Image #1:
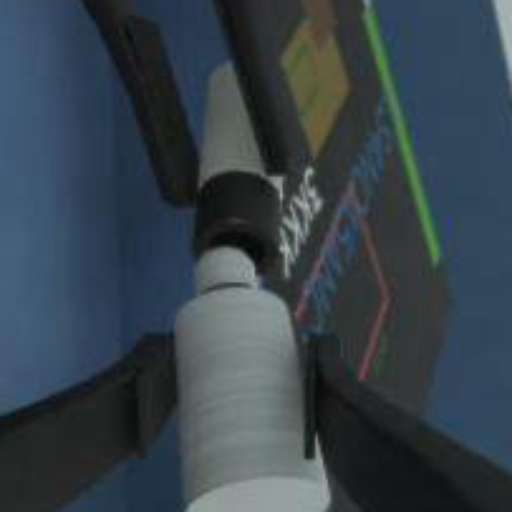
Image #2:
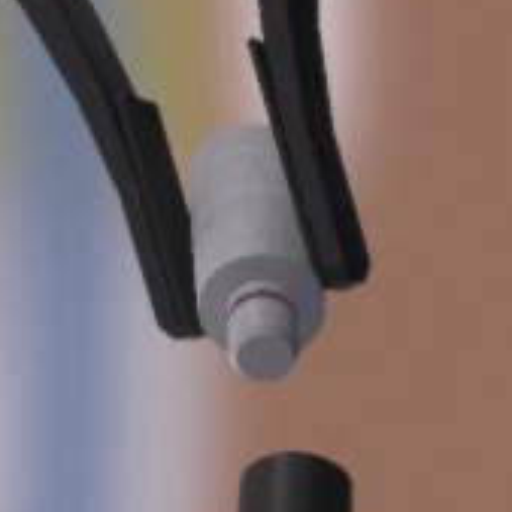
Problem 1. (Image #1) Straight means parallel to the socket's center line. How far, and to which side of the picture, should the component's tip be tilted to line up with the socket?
10° to the right
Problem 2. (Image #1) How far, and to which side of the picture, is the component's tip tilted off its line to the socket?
10° to the left
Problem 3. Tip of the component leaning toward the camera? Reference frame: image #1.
Yes
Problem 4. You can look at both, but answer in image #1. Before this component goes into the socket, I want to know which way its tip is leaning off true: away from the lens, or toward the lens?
Toward the lens
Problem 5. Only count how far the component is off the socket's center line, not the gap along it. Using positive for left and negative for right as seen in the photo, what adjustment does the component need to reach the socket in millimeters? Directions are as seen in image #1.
-1.7 mm
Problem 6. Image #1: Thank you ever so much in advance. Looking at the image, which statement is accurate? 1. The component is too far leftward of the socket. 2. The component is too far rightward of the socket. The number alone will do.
1
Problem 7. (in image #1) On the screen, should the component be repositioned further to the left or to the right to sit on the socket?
It should be repositioned further to the right.
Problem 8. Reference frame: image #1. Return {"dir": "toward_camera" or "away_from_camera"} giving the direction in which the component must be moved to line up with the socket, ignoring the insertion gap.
{"dir": "away_from_camera"}
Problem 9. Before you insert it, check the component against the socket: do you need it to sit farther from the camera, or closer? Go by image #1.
Farther
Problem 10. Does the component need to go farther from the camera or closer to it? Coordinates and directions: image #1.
Farther from the camera, by 9.4 mm.
